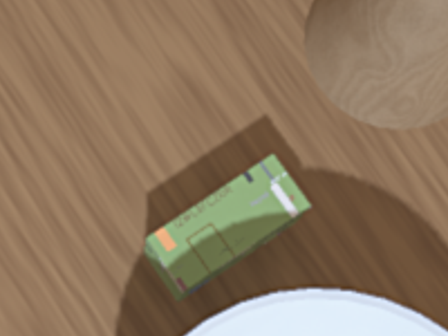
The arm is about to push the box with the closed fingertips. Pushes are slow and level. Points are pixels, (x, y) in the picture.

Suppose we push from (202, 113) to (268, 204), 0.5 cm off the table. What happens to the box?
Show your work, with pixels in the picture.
In the picture, it goes mostly down.
The center of mass is at (224, 230). Projected to the push's height, it's at (221, 235).
The push's line passes right of the center of mass.
Pushing down, right of the center of mass, turns it clockwise.
Answer: It slides, and turns clockwise by about 25° (seen from above).
